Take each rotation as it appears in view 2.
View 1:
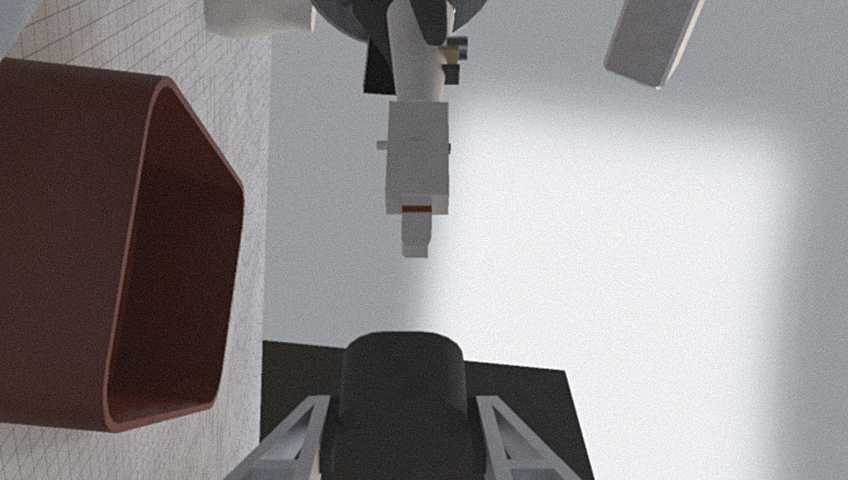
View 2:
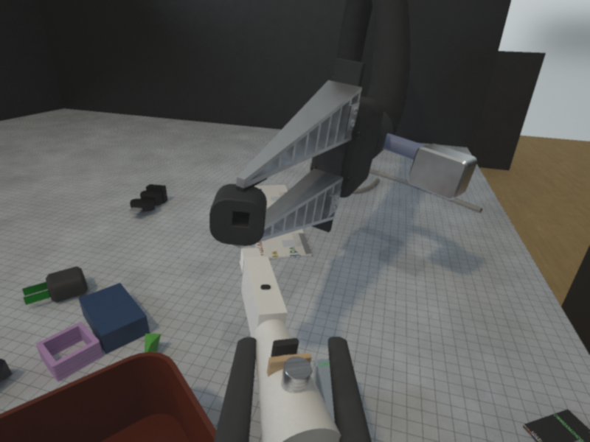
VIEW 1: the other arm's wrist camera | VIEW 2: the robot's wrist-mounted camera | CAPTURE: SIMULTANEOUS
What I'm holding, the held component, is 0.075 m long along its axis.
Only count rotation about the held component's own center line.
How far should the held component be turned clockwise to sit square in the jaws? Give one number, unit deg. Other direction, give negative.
-8
